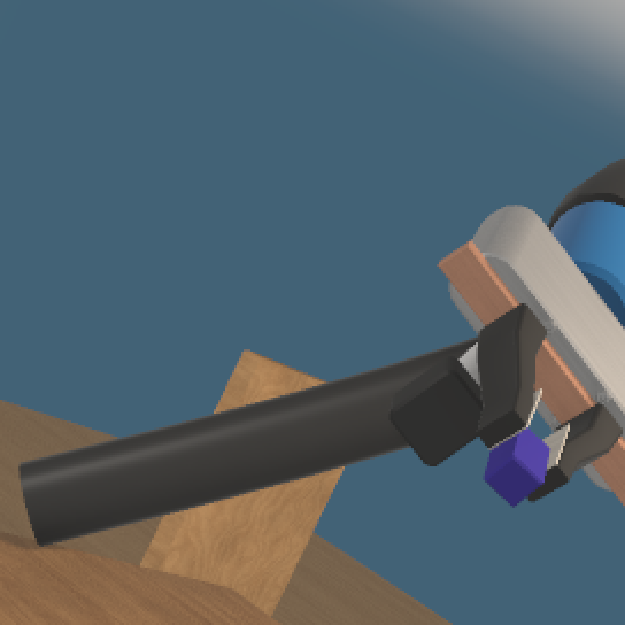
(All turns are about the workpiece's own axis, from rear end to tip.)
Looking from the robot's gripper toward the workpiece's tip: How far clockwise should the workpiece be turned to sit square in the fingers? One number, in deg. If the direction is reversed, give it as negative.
-8
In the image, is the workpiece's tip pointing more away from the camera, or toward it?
Toward
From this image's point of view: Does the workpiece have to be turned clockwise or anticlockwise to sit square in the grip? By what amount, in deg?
Clockwise, 8°
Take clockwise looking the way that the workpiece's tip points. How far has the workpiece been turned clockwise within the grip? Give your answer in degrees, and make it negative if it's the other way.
8
